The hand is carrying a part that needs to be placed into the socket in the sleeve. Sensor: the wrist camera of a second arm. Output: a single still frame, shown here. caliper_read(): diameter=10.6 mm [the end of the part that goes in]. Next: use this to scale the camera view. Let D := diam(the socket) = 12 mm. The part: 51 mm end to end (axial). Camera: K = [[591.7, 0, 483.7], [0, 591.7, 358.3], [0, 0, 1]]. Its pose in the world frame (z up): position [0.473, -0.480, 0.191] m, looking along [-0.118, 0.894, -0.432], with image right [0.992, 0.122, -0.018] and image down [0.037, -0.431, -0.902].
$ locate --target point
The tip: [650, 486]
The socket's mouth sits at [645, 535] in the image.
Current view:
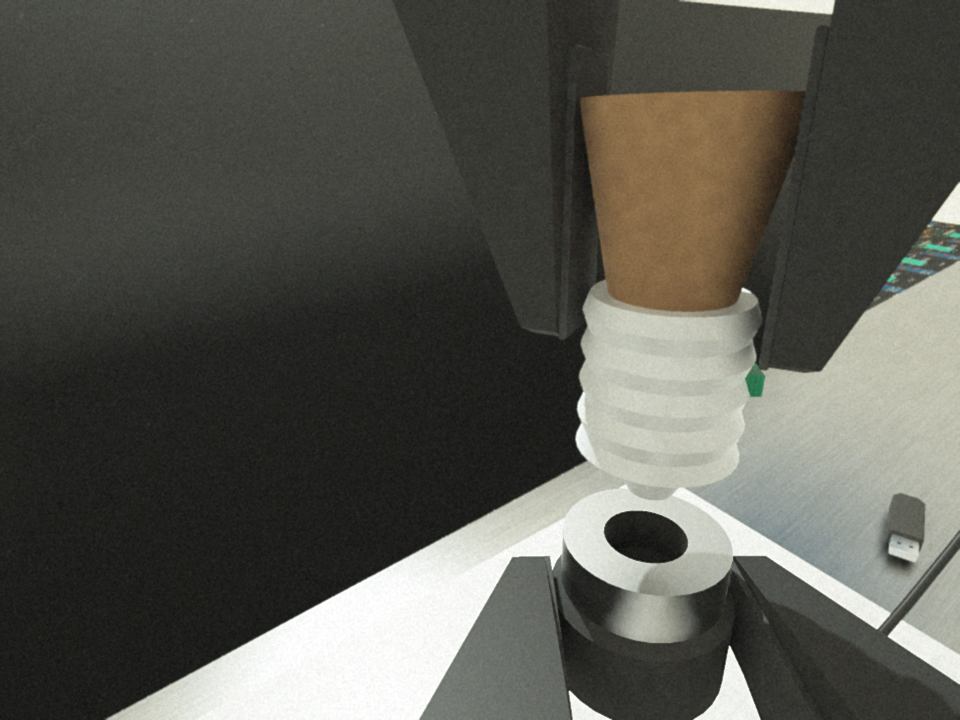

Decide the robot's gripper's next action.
It's lined up and straight, so guide it straight in.

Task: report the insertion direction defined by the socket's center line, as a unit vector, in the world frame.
[0.00, -0.07, -1.00]

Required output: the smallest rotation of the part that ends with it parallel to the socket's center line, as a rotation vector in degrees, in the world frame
[0, 0, 0]

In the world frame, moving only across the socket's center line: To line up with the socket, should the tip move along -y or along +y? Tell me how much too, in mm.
0.0 mm

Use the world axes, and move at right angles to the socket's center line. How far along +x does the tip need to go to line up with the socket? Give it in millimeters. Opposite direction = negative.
0.0

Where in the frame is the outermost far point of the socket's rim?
[647, 511]

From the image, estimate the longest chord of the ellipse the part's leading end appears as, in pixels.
48 px

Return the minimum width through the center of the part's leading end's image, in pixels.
25 px

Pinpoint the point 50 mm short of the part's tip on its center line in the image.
[691, 102]

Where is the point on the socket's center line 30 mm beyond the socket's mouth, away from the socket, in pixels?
[665, 343]

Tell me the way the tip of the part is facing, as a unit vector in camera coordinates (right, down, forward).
[0.01, 0.93, 0.37]

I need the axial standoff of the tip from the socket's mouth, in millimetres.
8.4 mm

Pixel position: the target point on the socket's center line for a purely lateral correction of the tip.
[650, 486]

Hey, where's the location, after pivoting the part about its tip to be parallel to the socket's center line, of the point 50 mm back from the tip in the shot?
[691, 102]

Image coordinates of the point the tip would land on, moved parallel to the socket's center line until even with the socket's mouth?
[645, 535]
